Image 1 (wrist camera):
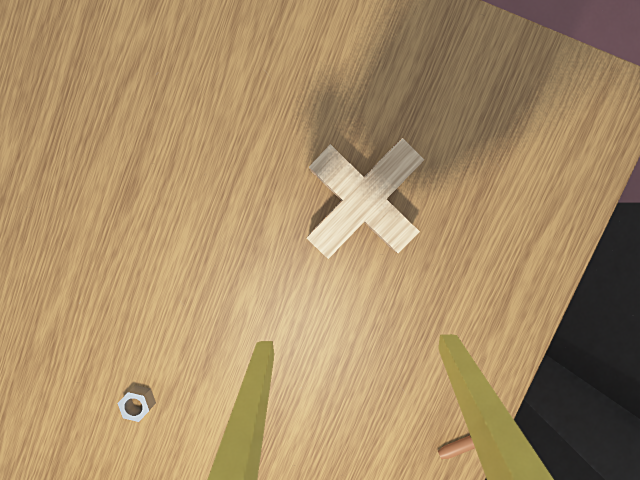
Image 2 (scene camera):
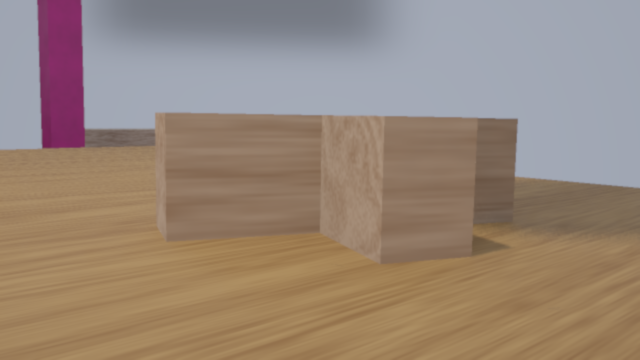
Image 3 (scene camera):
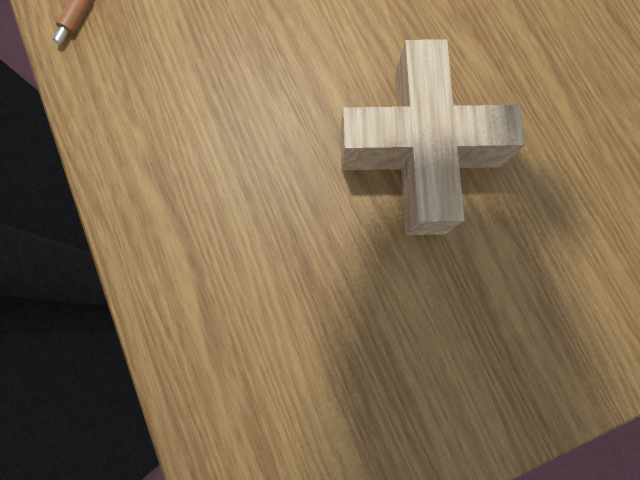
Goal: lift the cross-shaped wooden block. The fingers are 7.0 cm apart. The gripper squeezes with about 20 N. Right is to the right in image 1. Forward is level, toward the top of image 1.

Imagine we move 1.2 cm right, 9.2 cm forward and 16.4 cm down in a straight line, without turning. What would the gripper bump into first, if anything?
The cross-shaped wooden block
